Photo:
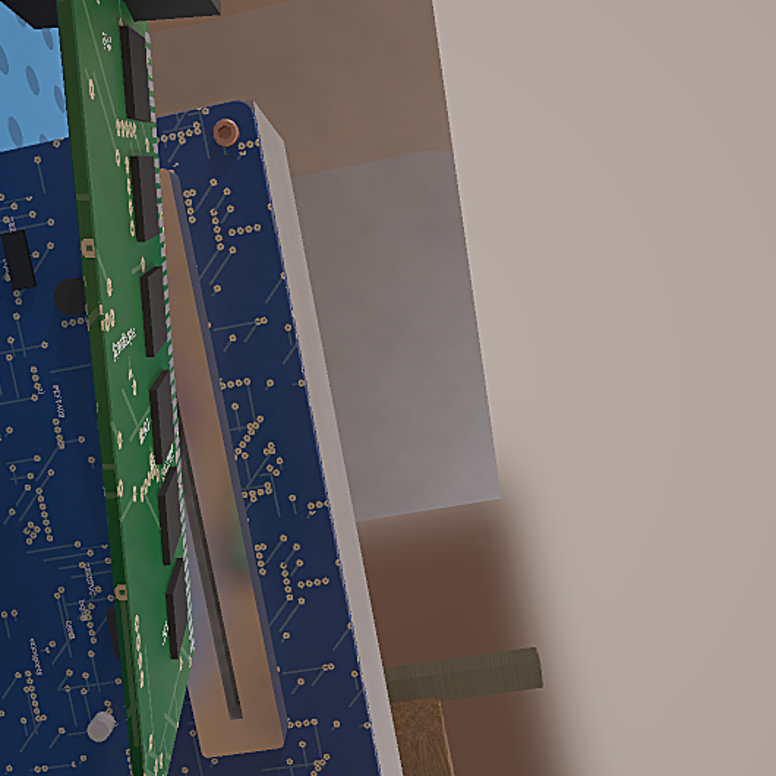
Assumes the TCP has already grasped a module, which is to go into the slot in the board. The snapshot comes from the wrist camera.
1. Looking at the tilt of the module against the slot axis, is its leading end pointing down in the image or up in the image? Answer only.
Up
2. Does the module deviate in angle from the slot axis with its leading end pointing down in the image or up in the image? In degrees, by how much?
9° up
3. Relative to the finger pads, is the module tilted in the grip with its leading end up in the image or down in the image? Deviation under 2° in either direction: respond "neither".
Up
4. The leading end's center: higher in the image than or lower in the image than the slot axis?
Higher
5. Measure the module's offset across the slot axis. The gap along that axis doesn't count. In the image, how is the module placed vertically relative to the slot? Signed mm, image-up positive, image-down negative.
+22.1 mm
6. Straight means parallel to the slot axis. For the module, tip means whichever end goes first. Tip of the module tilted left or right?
Left
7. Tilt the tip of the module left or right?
Right
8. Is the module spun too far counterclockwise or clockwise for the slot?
Clockwise
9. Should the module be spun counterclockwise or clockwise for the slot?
Counterclockwise
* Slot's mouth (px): [186, 474]
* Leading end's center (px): [168, 367]
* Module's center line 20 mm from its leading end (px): [144, 404]
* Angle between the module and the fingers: 17°
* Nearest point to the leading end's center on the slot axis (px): [142, 512]
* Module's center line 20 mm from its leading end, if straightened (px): [127, 381]
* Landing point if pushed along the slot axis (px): [208, 353]
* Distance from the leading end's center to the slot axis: 22.6 mm
